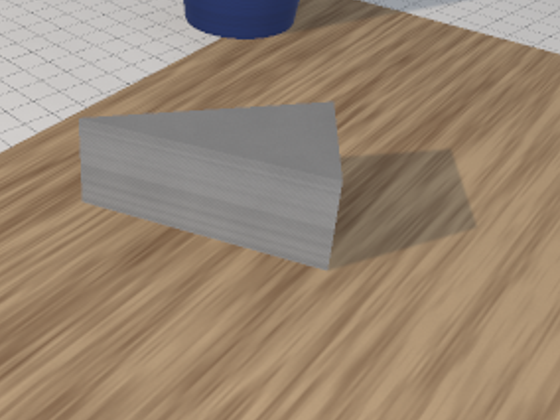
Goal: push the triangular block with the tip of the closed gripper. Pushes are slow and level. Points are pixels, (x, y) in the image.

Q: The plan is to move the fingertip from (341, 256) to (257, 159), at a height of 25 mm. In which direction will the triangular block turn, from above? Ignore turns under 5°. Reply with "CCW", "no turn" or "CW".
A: CCW
